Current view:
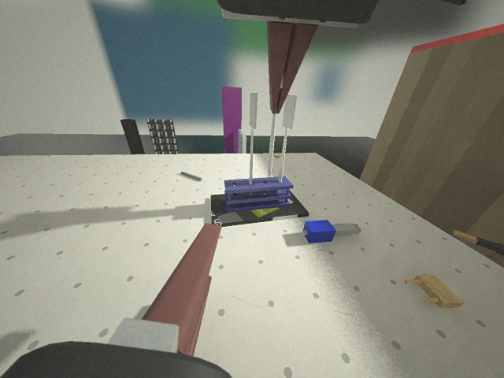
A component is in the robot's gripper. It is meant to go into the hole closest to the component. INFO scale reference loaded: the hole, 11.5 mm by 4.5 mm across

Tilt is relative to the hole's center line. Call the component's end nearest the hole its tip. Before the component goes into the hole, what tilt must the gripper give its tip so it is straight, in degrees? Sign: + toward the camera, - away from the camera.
+8°
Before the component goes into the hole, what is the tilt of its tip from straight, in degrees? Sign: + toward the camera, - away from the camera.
-8°
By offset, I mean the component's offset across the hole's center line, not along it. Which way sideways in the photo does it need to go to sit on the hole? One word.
left
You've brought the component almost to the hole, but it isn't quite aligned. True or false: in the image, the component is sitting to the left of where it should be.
False
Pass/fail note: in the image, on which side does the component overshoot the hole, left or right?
Right
